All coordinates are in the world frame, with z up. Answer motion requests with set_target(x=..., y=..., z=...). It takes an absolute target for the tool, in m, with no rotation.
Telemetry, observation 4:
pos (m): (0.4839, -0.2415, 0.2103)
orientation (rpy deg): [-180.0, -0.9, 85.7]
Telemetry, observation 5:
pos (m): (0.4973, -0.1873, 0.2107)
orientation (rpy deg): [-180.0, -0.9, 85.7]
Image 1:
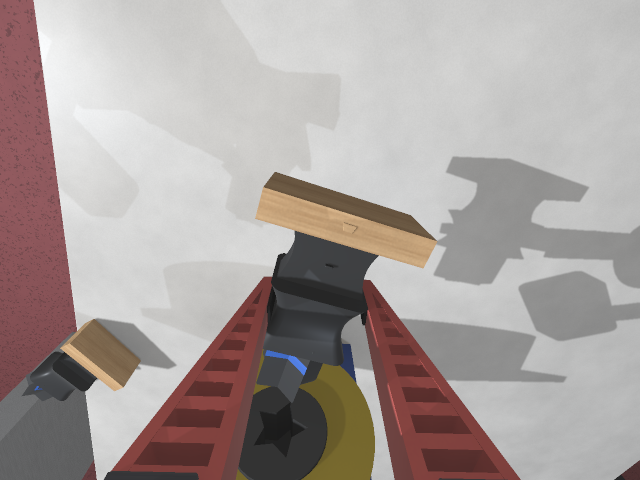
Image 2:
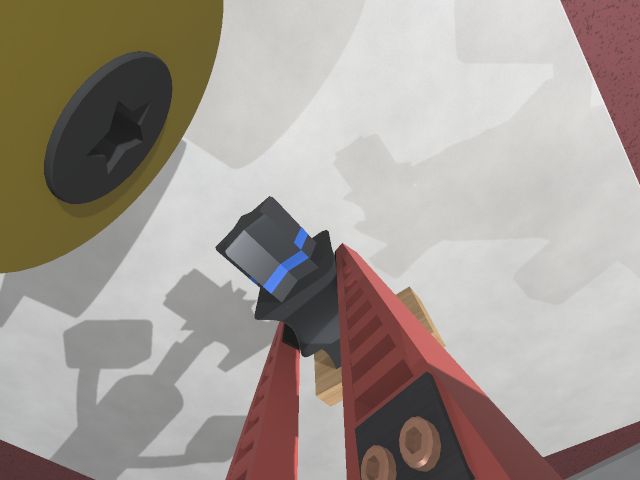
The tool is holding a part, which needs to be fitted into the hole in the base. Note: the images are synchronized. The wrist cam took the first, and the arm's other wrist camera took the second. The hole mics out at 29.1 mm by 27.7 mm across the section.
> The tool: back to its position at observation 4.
set_target(x=0.4839, y=-0.2415, z=0.2103)
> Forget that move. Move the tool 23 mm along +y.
set_target(x=0.4973, y=-0.1643, z=0.2107)
